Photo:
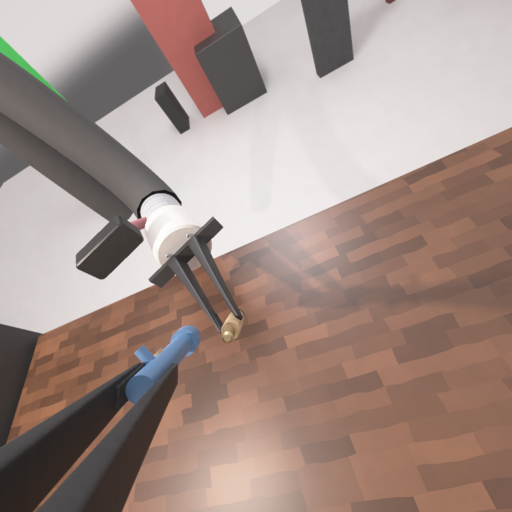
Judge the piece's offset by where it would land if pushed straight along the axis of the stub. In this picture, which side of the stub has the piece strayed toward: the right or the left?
It has strayed toward the left.
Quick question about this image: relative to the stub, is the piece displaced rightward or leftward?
It's displaced leftward.
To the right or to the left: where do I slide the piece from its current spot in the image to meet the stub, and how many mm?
To the right, 28.5 mm
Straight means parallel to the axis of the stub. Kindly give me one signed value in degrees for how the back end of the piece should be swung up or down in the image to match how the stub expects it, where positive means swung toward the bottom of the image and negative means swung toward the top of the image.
+2°
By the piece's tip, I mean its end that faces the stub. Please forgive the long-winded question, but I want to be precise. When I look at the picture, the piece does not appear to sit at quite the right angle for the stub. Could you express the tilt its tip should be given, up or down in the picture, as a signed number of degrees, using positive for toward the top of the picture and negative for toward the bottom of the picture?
+2°
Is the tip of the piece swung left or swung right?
It's swung left.
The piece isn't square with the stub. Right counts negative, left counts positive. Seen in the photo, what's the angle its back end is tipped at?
-2°
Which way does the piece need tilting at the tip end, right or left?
Right
